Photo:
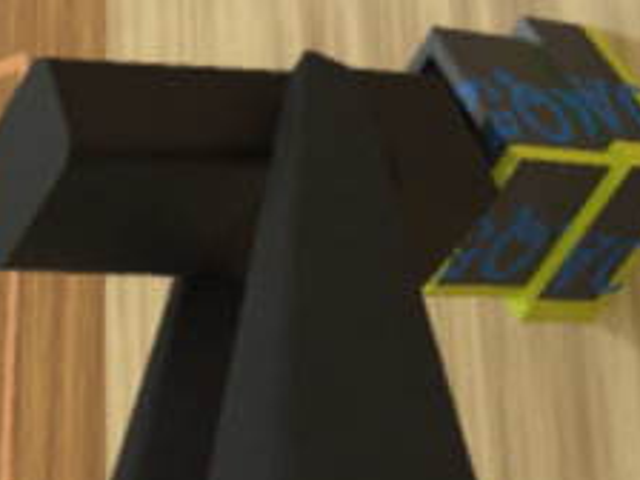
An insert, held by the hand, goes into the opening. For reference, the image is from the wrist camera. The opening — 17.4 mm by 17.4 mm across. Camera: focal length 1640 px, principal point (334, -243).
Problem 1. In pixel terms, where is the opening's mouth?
(427, 157)

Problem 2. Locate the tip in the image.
(435, 182)

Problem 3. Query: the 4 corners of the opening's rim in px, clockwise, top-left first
(430, 51), (499, 157), (423, 267), (361, 158)

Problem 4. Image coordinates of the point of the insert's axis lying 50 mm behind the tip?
(27, 164)

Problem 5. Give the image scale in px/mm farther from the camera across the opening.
5.6

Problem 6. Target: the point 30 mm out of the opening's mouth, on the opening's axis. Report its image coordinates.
(213, 140)

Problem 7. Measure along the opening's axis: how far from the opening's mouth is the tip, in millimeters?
5.0 mm

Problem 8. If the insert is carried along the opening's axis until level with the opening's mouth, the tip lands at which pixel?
(468, 184)

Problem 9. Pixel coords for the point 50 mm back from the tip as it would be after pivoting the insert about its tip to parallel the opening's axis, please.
(33, 153)

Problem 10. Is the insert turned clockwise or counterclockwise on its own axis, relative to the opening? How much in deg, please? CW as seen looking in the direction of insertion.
Clockwise, 6°

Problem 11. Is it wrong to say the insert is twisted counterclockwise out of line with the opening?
Yes

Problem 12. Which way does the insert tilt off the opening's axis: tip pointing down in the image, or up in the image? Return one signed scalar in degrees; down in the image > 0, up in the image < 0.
-1

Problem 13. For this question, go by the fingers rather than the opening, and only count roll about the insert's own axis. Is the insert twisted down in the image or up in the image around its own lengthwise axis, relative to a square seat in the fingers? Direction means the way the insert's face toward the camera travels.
Down

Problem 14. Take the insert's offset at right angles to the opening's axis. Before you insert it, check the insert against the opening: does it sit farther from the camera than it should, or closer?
Closer

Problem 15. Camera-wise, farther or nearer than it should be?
Nearer

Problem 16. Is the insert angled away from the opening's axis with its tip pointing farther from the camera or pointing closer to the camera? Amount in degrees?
Closer, 1°

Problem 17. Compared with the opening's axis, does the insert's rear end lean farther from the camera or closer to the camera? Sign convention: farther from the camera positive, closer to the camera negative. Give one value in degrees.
+1
